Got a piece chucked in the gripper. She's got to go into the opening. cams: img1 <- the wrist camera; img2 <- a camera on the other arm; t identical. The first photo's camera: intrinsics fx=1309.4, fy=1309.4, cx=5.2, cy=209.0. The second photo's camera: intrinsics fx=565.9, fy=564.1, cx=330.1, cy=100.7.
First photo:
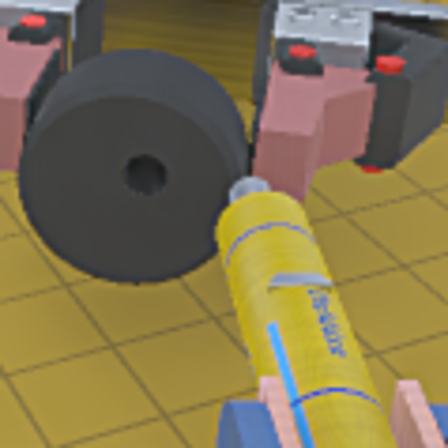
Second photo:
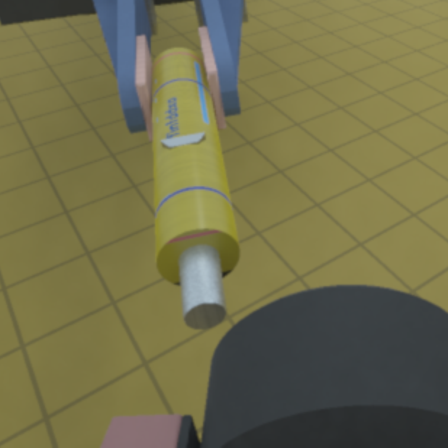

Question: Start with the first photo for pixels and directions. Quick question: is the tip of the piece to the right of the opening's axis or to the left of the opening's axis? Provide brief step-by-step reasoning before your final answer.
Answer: Tip at [249, 194], opening at [145, 175]
Gap along the axis ≈ 5.1 mm
Pushed straight in, it lands at [251, 178]
Its miss has a component of 104.8 px right
Scale that way ≈ 6.48 px/mm
Offset = 104.8 / 6.48 = 16.2 mm
=> Right

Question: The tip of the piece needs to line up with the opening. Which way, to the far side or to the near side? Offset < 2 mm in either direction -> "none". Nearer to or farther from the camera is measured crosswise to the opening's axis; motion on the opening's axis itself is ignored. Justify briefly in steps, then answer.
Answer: The first photo: tip at [249, 194], opening at [145, 175]
The second photo: tip at [205, 316], opening at [321, 348]
Let g be the gap along the axis, d the offset away from the first photo's camera, and s the offset to the right in the first photo
s ≈ 16.2 mm
In the first photo it looks -1.5 mm out along the axis: 0.47 g + 0.88 d - 0.07 s = -1.5
In the second photo it looks 5.1 mm out along the axis: 0.84 g - 0.54 d - 0.05 s = 5.1
Solving: g = 5.0 mm, d = -3.1 mm
=> Far side

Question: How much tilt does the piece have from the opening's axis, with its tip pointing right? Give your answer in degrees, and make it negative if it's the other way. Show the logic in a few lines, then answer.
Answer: Tip at [249, 194]
50 mm back along its center line: [317, 396]
If it were straight, that would be at [225, 388]
The difference has a component of 92.5 px right
At about 8.65 px/mm, that's 92.5 / 8.65 = 10.7 mm
Its back end leans asin(10.7 / 50) = 12° that way, so its tip points left
=> -12

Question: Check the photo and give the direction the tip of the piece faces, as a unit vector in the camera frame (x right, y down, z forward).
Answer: [0.00, -0.49, 0.87]

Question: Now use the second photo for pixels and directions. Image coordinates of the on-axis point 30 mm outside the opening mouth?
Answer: [314, 197]

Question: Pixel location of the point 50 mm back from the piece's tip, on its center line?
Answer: [184, 122]

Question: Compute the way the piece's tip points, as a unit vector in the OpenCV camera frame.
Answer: [0.27, 0.53, -0.81]

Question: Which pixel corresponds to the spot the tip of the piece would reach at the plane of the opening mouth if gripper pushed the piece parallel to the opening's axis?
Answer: [200, 349]
